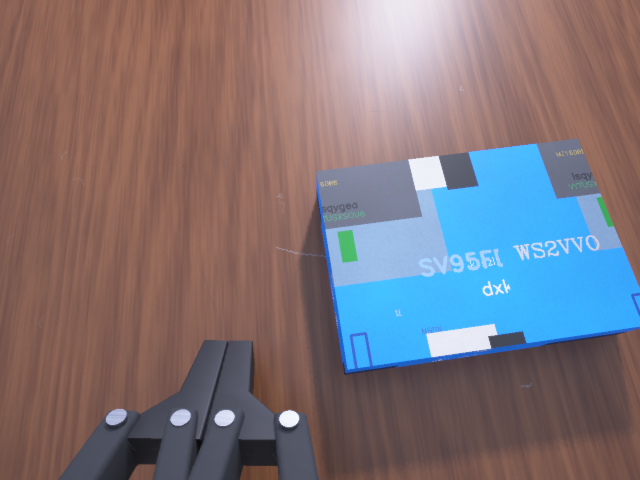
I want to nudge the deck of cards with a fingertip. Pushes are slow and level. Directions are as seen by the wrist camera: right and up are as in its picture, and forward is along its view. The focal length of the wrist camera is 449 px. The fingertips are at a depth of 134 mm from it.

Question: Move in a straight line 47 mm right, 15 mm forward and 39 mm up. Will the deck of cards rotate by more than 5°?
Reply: Yes.
